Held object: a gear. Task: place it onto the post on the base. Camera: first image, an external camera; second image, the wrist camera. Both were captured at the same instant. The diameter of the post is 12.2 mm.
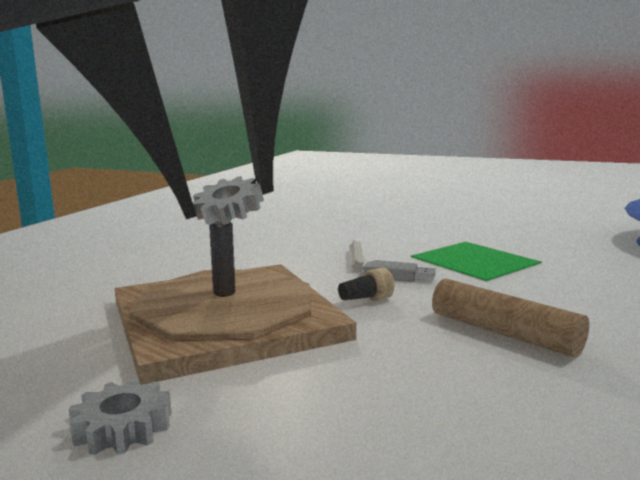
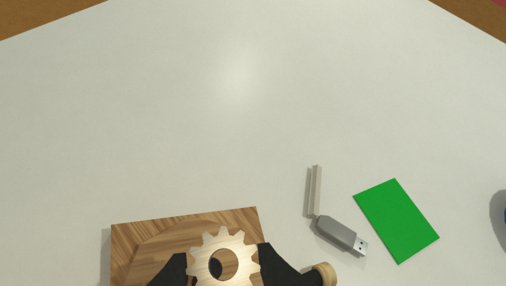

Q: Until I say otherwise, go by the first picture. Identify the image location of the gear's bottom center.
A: [230, 207]
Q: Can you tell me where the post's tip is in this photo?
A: [220, 222]
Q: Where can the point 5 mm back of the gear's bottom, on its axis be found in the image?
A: [227, 198]
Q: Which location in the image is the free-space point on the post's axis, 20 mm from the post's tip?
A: [218, 183]
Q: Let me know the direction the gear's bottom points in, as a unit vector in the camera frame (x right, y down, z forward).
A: [0.18, 0.85, 0.50]
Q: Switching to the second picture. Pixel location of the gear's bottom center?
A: [224, 264]
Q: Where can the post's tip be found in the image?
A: [211, 268]
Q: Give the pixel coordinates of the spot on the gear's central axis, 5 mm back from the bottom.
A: [223, 264]
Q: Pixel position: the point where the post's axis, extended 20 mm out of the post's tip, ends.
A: [218, 258]
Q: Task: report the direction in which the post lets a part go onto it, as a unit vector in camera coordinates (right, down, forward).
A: [-0.27, 0.57, 0.78]
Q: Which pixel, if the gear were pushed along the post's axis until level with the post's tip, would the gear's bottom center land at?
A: [221, 267]
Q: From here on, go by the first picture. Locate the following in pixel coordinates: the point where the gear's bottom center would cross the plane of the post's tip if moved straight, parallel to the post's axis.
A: [231, 221]
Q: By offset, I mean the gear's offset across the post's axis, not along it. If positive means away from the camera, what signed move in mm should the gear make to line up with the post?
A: -1 mm
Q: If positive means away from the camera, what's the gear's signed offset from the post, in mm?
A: +1 mm
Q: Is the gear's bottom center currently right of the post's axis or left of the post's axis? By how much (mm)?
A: Right, 5 mm
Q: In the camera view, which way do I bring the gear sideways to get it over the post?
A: To the left
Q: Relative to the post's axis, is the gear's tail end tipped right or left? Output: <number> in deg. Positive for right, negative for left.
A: -12
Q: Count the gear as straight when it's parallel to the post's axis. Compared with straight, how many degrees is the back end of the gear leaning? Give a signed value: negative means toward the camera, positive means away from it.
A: -14°
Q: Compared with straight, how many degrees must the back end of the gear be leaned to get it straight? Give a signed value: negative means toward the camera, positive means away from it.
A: +14°
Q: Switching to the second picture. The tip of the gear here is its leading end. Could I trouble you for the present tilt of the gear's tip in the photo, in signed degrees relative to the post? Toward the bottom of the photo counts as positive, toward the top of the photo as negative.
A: -13°
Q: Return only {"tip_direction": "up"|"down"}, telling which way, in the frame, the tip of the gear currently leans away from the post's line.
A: {"tip_direction": "up"}
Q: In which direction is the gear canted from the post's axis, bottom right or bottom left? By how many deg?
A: Right, 12°
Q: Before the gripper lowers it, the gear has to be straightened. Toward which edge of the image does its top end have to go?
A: Right
